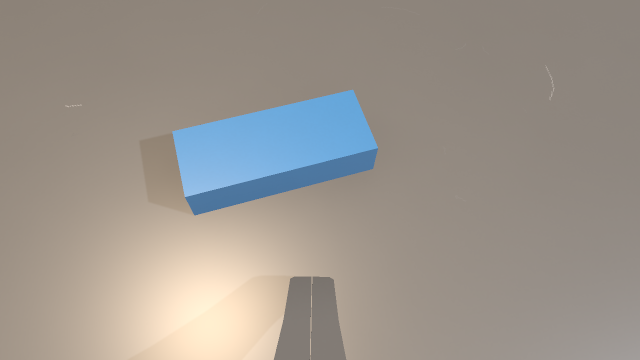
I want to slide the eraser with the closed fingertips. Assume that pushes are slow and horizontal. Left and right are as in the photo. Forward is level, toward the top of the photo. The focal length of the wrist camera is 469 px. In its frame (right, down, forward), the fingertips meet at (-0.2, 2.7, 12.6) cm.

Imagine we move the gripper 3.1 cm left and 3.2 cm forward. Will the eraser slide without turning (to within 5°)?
No.
